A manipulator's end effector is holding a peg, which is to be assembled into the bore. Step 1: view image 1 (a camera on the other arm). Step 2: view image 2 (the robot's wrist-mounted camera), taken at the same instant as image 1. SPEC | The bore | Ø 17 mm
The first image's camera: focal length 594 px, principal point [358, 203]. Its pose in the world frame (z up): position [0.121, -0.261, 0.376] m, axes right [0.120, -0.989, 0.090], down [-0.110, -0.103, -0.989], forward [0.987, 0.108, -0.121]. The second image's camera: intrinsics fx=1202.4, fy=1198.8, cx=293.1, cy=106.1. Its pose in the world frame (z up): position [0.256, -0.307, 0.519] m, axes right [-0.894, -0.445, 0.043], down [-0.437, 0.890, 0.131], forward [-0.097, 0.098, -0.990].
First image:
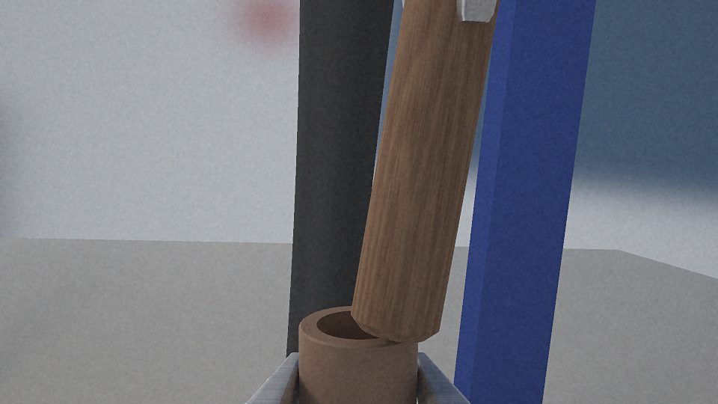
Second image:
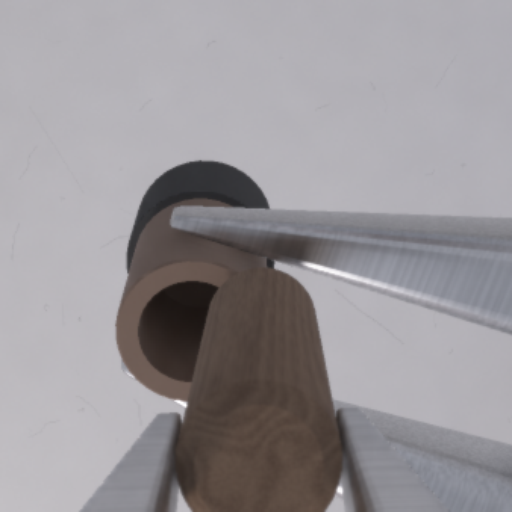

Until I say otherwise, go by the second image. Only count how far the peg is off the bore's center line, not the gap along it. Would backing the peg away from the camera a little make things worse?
No

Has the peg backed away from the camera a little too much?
No

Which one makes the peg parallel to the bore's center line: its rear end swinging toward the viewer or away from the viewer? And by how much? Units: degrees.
Away, 10 degrees

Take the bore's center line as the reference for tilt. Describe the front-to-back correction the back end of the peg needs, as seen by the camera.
Leaning away from the camera

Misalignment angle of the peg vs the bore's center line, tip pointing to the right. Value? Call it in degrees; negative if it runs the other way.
+1

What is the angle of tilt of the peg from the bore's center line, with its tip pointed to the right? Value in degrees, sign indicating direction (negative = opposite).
+1

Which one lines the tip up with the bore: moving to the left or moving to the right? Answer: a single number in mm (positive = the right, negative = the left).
-11

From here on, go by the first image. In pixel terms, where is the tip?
[392, 331]

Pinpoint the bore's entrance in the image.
[358, 324]

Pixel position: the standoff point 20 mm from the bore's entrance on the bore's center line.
[359, 226]

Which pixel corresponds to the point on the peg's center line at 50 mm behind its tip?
[440, 62]

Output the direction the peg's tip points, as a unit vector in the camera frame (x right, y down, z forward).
[-0.17, 0.98, 0.07]

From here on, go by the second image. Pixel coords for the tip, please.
[261, 318]

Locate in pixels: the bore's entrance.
[192, 332]

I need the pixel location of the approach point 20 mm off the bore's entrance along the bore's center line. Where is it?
[186, 388]

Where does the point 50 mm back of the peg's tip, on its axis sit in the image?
[259, 413]

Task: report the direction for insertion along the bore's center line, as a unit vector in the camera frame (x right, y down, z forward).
[-0.04, -0.21, 0.98]

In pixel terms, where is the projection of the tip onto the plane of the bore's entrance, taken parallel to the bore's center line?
[261, 313]

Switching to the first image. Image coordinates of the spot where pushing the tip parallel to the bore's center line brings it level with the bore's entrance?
[392, 341]

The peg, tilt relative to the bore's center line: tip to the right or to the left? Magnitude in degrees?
Left, 9 degrees

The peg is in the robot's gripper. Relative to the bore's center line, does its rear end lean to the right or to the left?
Right

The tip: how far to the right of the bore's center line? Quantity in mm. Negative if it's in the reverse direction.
+7
